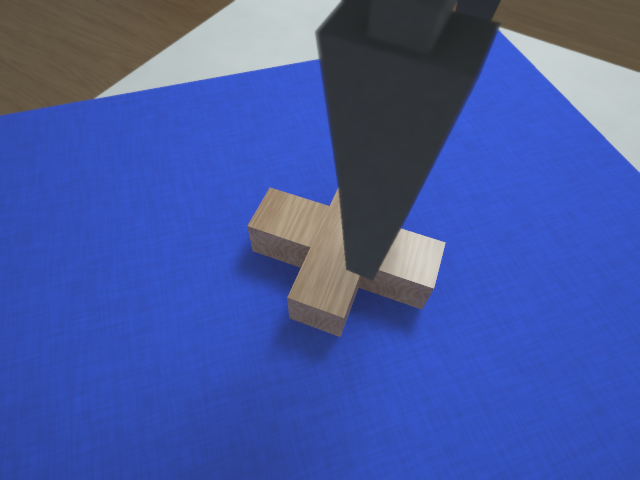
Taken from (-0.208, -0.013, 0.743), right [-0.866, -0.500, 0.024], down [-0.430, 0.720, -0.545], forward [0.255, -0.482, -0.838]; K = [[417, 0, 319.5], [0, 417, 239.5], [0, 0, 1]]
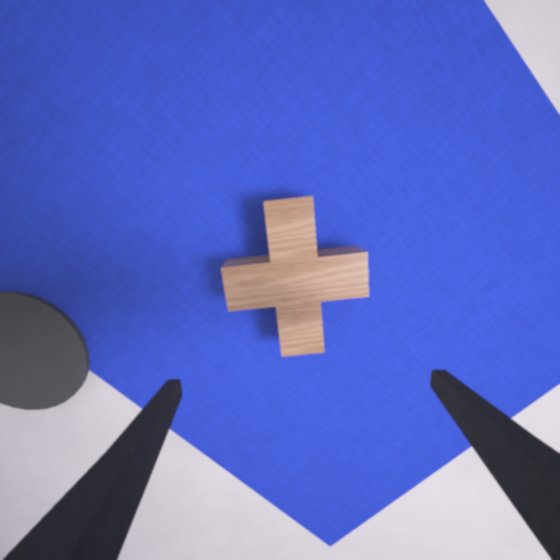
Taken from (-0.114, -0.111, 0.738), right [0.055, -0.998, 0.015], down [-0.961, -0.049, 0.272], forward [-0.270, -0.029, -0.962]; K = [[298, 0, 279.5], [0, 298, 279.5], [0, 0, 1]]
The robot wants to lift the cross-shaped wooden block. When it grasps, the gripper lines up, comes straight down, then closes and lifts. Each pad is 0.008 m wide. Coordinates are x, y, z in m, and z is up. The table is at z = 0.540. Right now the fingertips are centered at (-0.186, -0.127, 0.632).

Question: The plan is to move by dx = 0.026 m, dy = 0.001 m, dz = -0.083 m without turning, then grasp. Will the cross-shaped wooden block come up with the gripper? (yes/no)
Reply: yes
